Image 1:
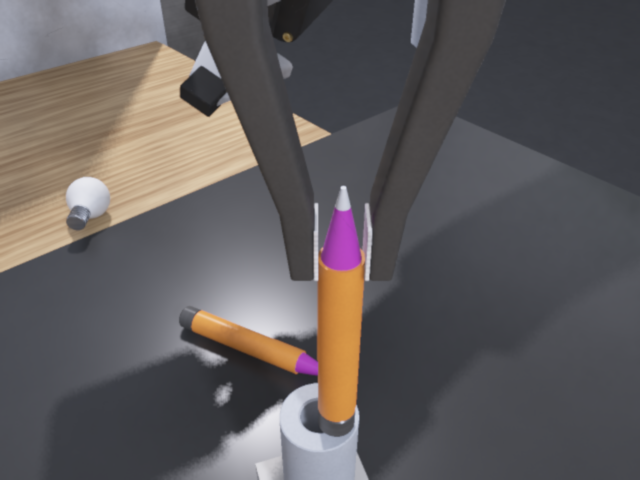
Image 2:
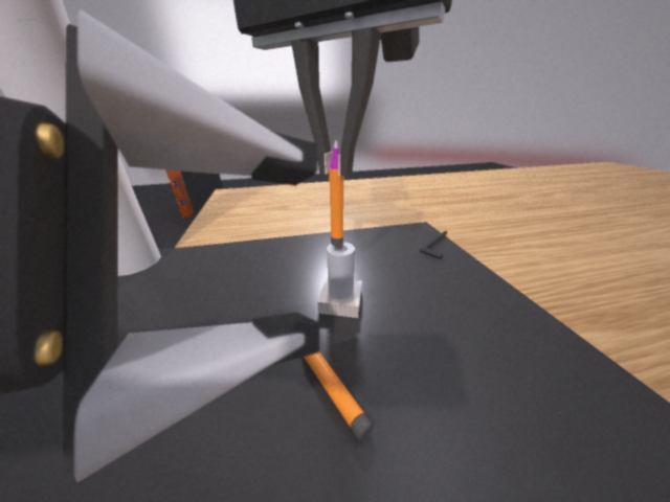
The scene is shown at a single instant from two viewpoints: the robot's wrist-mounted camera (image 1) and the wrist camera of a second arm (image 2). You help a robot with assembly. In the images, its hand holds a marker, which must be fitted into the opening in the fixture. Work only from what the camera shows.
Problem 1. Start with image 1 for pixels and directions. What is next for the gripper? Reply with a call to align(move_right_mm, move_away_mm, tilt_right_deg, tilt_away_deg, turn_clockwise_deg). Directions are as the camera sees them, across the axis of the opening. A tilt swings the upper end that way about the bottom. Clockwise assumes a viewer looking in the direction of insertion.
align(-5.6, 3.4, 0, 0, 0)

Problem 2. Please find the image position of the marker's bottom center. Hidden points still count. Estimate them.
[336, 422]

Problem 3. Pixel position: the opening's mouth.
[319, 415]

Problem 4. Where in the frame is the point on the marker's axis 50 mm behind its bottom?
[339, 312]

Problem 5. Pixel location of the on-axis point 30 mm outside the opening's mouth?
[319, 354]

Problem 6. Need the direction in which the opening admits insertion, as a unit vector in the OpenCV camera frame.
[0.00, 0.78, 0.62]

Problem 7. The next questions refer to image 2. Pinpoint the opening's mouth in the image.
[340, 248]

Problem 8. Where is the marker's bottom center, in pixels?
[337, 244]

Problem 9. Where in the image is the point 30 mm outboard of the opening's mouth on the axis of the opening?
[340, 218]

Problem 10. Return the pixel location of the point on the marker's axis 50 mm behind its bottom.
[336, 192]

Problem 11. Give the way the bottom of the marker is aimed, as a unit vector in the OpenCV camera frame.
[0.01, 0.86, 0.50]

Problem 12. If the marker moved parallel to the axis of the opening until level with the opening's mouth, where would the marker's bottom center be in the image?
[337, 245]

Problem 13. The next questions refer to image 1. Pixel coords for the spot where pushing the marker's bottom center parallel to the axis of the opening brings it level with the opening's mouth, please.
[336, 424]

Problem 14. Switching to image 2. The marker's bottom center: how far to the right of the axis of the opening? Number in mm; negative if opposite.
-3.2

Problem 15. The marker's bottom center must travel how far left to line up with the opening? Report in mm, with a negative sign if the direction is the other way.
-3.2
